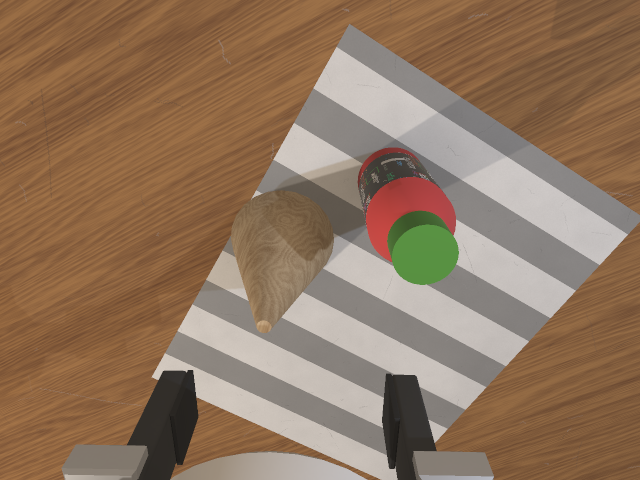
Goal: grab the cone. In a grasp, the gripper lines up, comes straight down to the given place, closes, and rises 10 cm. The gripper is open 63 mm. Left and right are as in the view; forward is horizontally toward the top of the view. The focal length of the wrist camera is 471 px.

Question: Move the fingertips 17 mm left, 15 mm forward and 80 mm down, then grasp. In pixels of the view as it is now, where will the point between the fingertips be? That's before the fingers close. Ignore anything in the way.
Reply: (265, 253)

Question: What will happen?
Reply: The fingers miss it, and close on air.
